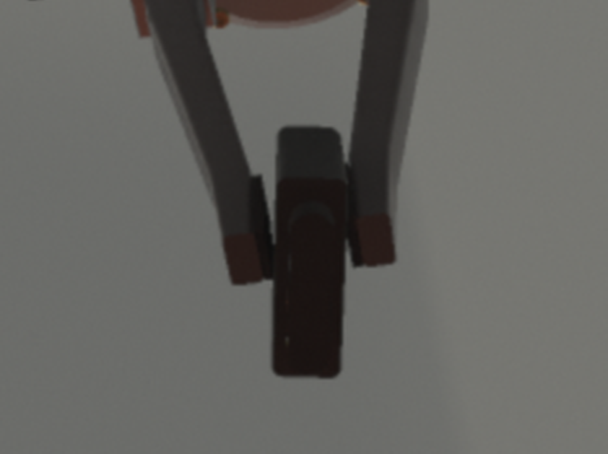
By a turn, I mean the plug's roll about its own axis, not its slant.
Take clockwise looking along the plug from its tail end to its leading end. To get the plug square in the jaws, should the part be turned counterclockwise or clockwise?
clockwise
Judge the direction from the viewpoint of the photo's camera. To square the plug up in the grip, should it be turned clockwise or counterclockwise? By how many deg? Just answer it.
11° counterclockwise
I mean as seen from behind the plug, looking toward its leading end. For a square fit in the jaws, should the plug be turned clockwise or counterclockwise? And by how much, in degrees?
11° clockwise
